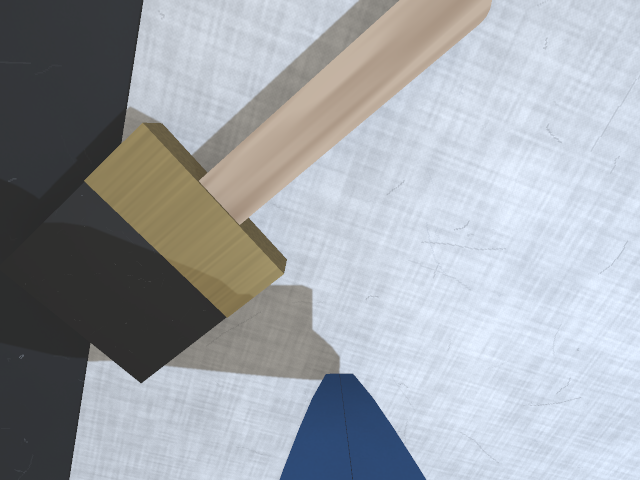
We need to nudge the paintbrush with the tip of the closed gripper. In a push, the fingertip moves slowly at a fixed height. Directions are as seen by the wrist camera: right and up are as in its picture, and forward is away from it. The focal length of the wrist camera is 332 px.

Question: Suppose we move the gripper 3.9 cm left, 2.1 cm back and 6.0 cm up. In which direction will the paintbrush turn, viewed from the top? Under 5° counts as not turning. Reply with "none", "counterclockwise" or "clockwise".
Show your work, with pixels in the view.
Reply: The push goes from (338, 382) to (226, 232).
In the view, it goes mostly up.
The center of mass is at (207, 214).
The push's line passes through the center of mass.
Pushing up, through the center of mass, slides it with almost no turn.
Answer: none

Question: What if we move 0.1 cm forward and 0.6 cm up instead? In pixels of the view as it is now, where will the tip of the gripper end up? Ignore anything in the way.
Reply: (338, 365)
